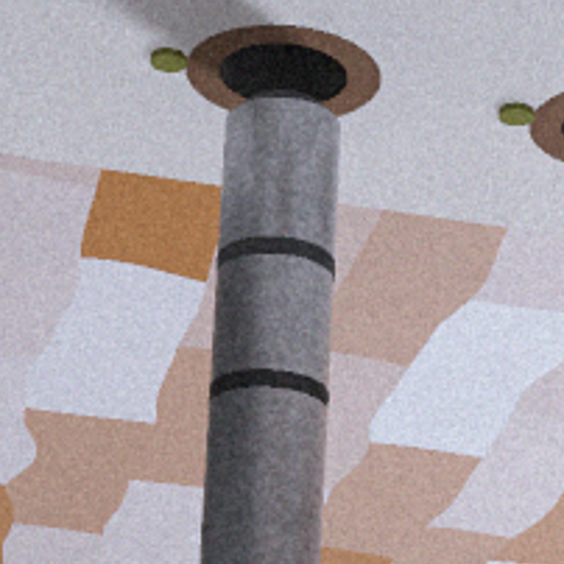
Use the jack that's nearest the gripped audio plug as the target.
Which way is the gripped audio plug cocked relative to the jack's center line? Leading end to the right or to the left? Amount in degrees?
0°

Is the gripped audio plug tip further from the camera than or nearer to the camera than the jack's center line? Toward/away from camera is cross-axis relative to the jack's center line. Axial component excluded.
Further

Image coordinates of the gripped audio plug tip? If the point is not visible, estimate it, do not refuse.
(284, 109)

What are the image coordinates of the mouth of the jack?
(283, 74)

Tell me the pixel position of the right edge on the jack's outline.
(347, 79)

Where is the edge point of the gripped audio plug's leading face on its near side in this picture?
(285, 90)

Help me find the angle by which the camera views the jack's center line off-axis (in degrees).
62

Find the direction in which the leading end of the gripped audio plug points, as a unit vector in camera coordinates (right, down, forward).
[0.04, -0.97, 0.24]

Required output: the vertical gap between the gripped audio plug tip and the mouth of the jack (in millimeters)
2

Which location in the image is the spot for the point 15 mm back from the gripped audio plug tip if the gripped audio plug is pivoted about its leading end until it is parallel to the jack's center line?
(268, 365)

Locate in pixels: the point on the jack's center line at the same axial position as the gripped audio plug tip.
(281, 103)

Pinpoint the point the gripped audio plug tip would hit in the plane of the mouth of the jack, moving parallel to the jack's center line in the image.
(285, 80)
